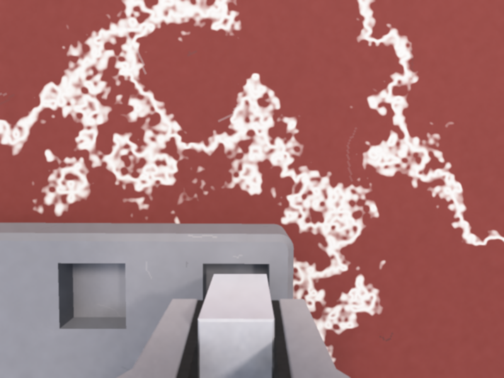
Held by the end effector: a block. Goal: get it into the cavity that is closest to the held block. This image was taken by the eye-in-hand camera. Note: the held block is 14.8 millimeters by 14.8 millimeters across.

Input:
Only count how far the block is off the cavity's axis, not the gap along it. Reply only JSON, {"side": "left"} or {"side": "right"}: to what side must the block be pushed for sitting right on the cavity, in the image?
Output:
{"side": "left"}

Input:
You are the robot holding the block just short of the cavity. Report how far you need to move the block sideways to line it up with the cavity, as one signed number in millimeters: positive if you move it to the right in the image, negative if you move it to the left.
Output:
-1 mm
